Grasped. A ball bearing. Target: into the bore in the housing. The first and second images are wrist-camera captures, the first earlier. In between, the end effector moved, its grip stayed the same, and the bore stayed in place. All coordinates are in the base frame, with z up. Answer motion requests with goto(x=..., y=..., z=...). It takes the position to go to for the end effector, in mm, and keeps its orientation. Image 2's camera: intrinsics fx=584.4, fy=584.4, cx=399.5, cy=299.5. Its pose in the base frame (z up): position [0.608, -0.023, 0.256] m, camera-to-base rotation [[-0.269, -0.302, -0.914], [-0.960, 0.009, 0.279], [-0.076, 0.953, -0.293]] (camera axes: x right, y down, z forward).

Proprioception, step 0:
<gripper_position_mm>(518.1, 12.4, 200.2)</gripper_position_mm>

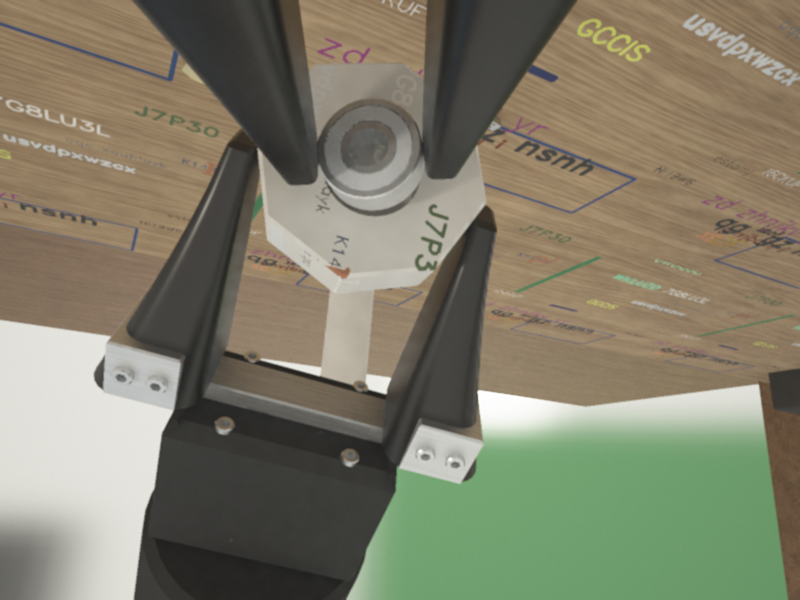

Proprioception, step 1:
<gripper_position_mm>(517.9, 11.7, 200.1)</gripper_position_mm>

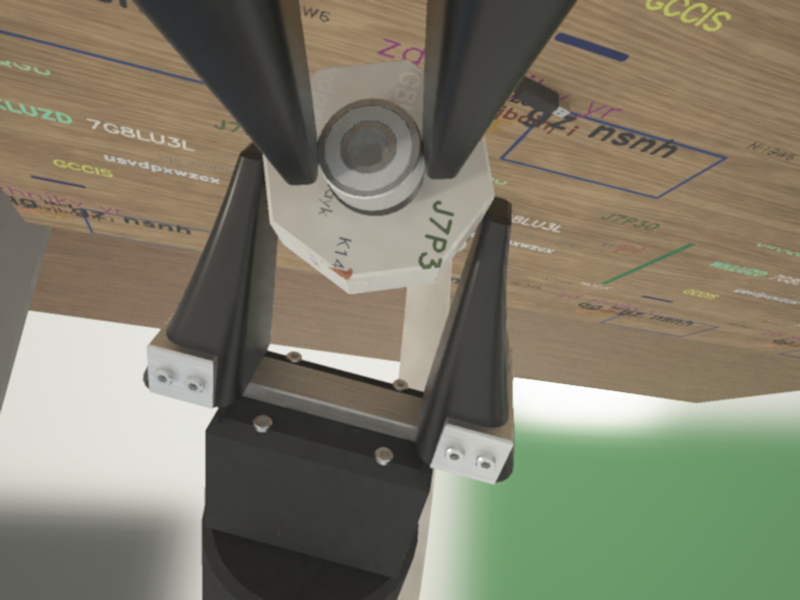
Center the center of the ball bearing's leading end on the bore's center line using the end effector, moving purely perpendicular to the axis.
goto(x=517.9, y=11.7, z=200.1)
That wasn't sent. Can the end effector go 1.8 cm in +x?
goto(x=535.9, y=11.7, z=200.1)
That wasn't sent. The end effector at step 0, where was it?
(518.1, 12.4, 200.2)
